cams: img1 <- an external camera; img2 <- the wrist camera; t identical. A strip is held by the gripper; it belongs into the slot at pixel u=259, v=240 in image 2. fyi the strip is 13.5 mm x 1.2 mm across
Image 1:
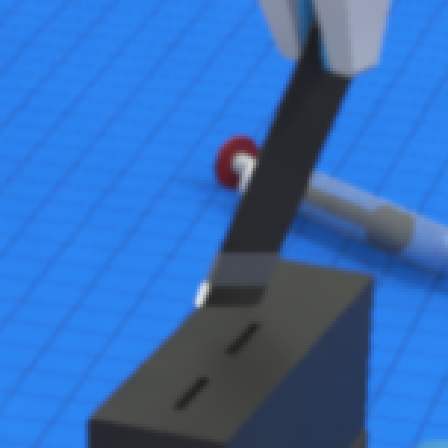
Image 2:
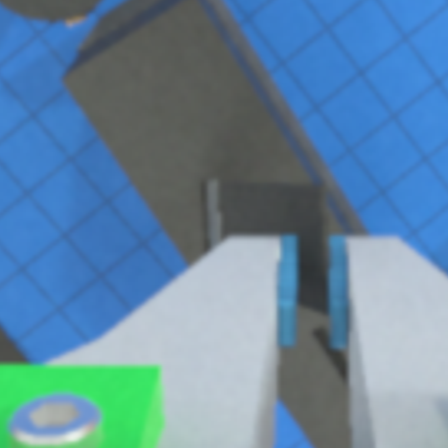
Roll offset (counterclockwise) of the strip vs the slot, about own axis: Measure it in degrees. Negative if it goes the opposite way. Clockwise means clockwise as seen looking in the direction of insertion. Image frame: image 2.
-31
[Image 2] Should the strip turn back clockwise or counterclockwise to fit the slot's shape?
counterclockwise
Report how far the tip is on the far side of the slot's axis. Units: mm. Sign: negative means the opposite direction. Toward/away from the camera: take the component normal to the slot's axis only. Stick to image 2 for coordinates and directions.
-3.9
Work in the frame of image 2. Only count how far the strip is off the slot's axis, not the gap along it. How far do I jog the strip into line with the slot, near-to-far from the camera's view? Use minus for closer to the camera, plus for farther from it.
+3.9 mm
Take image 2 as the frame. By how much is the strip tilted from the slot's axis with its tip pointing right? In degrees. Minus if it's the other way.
-14
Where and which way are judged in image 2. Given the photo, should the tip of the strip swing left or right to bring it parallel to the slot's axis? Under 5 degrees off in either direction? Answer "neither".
right
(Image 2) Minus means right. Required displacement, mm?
-7.6 mm
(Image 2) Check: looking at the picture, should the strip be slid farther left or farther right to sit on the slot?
Farther right
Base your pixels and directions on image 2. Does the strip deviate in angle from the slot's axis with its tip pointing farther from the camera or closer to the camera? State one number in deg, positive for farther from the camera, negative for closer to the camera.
12
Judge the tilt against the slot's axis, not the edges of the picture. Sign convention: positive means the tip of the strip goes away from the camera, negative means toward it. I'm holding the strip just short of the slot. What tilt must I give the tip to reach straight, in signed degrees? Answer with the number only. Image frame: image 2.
-12
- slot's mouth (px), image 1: x=242, y=337
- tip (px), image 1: x=227, y=304
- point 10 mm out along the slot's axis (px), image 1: x=244, y=281
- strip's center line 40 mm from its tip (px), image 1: x=315, y=91
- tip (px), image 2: x=207, y=226
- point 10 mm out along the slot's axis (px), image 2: x=263, y=261
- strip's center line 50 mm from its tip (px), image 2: x=313, y=247
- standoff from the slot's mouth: 2.5 mm
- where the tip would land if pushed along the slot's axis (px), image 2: x=206, y=221
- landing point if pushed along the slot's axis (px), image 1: x=227, y=318
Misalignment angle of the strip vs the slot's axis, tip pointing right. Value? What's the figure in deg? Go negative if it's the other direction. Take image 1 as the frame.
-18
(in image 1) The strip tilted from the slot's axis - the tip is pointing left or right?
left
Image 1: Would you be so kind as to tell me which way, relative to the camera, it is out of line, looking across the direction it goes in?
Away from the camera
